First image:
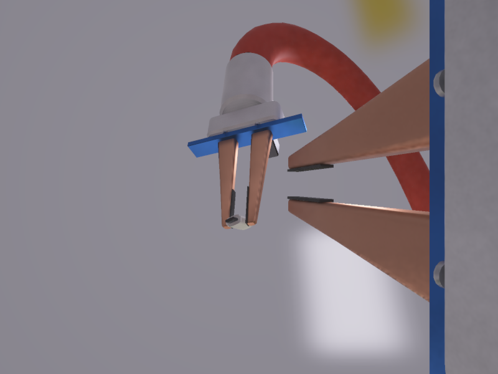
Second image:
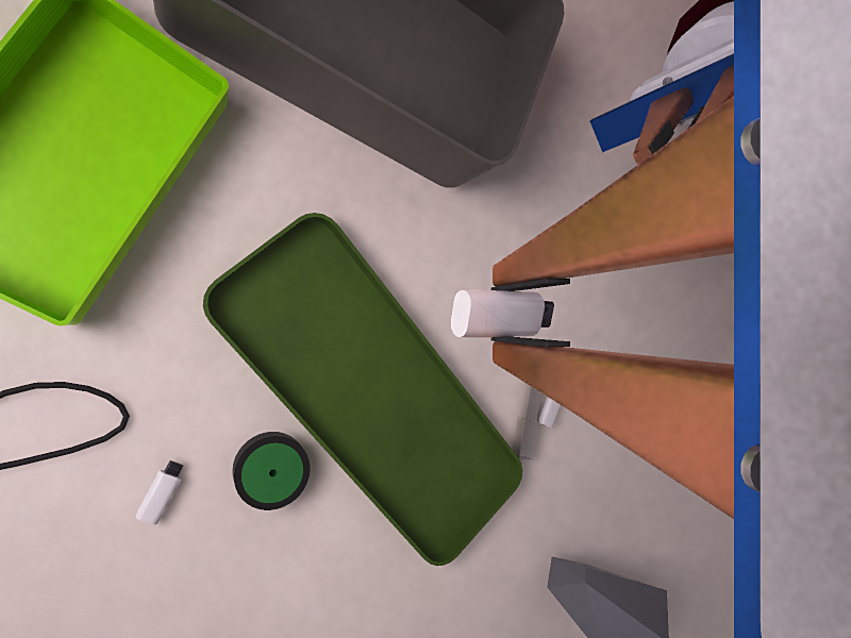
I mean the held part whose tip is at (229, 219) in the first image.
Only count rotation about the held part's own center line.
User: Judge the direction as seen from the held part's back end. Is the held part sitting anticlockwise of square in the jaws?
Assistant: no
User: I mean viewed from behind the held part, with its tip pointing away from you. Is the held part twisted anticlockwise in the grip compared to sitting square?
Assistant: no
